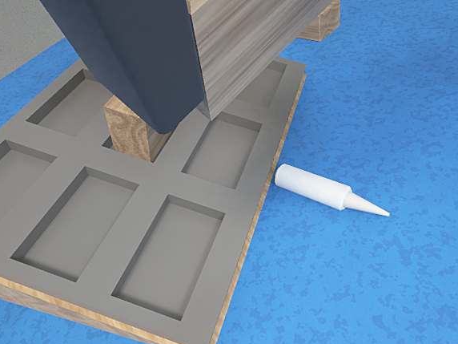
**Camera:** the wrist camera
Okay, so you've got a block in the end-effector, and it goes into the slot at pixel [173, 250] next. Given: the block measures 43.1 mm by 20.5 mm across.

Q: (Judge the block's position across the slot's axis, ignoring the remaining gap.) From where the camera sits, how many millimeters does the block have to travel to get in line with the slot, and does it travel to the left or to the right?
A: 19 mm, to the left

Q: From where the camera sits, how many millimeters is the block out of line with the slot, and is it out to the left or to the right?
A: 19 mm, to the right

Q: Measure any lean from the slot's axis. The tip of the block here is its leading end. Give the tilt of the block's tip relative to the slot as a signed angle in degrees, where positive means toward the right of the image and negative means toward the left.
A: +8°

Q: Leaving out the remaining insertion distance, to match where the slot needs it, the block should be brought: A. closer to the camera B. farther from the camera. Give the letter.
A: A

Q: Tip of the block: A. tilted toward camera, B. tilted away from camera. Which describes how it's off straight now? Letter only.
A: B

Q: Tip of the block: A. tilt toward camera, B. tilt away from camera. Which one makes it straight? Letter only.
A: A

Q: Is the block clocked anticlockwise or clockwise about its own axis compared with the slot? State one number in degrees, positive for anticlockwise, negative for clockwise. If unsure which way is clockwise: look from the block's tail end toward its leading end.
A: -23

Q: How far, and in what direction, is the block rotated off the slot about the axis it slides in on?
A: 23 degrees clockwise
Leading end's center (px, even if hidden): (242, 35)
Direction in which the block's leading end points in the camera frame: [0.01, 0.27, 0.96]
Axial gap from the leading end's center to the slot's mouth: 89 mm
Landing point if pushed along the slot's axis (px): (217, 225)
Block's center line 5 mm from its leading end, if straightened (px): (245, 14)
